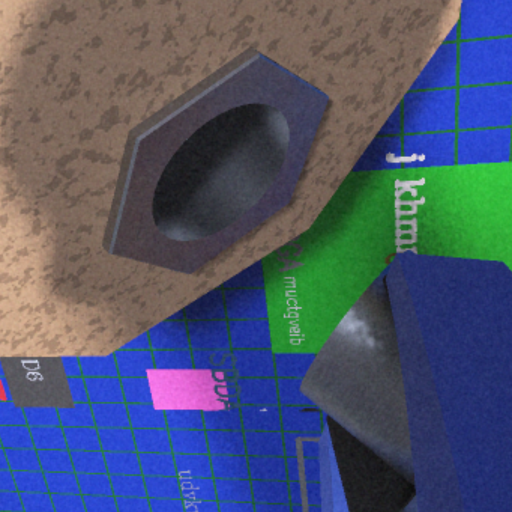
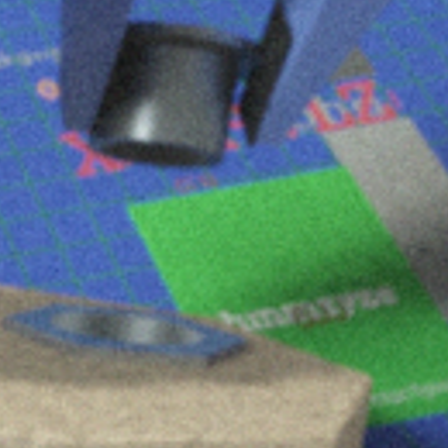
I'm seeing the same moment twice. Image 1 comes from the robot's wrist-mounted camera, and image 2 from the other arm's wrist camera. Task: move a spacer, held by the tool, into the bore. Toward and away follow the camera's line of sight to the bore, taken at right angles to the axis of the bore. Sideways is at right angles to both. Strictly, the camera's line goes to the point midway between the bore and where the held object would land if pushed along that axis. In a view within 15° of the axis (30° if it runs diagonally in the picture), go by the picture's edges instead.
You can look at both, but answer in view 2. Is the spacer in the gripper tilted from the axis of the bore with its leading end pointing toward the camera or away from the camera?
toward
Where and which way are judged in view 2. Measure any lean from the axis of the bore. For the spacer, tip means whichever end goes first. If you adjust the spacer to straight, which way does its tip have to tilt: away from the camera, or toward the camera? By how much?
Away from the camera, 16 degrees
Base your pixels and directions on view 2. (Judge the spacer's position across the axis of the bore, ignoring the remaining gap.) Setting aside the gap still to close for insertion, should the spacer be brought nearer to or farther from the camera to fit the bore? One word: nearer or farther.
farther
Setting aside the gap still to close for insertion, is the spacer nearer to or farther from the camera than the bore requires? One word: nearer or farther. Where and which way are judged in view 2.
nearer
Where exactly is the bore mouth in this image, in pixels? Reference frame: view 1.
x=222, y=174
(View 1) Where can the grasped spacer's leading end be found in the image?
x=356, y=321
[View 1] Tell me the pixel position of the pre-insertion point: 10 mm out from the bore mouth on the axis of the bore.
x=265, y=214
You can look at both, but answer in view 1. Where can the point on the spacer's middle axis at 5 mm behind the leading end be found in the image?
x=391, y=348
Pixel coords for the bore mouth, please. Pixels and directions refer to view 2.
x=125, y=327
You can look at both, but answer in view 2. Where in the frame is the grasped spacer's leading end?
x=154, y=154
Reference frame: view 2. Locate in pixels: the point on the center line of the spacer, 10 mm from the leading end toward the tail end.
x=164, y=96
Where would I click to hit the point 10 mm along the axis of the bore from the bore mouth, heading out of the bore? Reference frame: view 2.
x=133, y=272
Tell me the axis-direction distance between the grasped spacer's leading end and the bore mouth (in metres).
0.0311
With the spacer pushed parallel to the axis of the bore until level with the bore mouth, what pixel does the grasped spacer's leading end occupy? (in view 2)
x=127, y=331
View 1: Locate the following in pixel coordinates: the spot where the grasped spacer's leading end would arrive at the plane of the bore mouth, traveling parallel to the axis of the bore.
x=206, y=179
